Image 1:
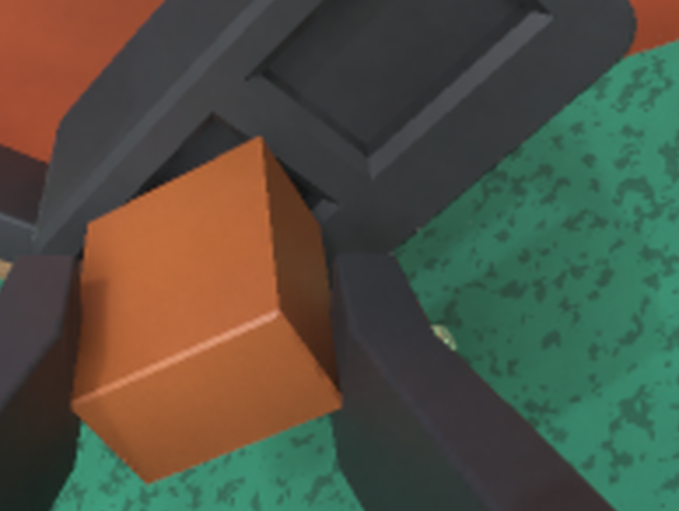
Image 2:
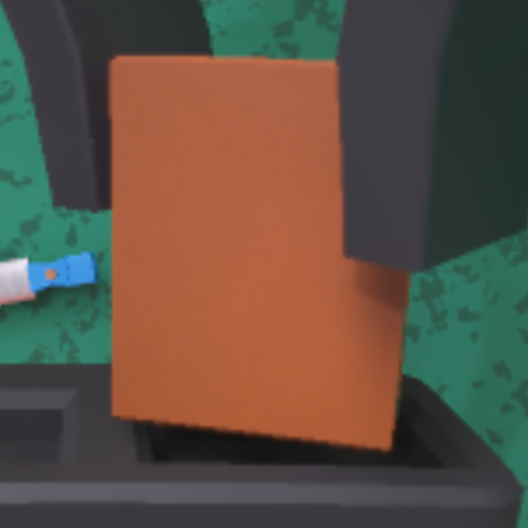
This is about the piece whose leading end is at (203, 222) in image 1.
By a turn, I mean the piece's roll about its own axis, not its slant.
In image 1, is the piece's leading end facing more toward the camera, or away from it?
Away
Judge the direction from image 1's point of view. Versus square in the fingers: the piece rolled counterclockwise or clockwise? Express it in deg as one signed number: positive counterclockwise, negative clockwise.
30.6
